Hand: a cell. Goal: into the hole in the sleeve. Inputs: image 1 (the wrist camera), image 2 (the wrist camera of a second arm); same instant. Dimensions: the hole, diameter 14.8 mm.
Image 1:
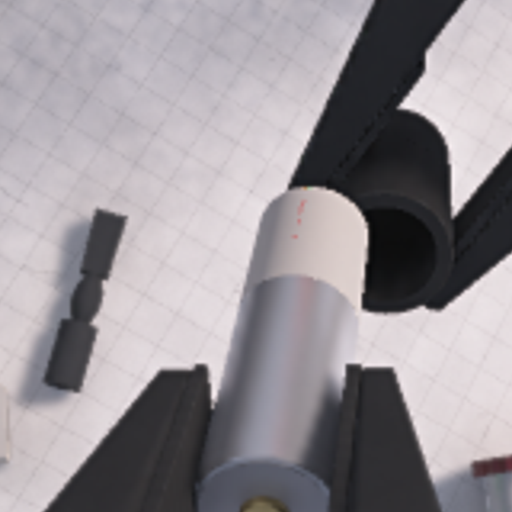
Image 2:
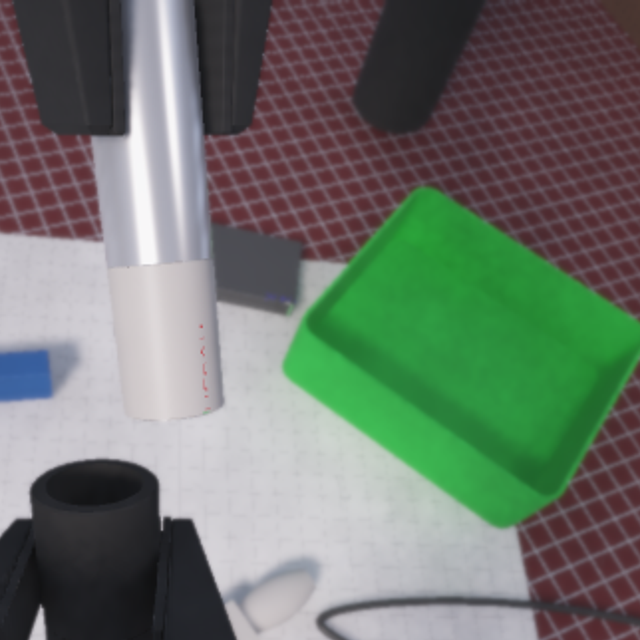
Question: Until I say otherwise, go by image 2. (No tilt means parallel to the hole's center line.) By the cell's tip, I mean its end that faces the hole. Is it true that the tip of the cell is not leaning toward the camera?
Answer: No

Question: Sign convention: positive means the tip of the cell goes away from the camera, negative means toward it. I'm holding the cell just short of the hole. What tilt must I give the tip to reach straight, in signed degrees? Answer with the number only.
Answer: 8

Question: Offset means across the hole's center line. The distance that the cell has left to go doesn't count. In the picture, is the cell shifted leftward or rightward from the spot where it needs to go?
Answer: It's shifted rightward.

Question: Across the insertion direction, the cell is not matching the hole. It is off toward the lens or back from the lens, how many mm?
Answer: Toward the lens, 2.9 mm.

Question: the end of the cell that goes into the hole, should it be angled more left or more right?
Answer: left

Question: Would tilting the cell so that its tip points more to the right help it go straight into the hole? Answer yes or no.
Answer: no

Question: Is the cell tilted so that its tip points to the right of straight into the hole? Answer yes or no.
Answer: yes
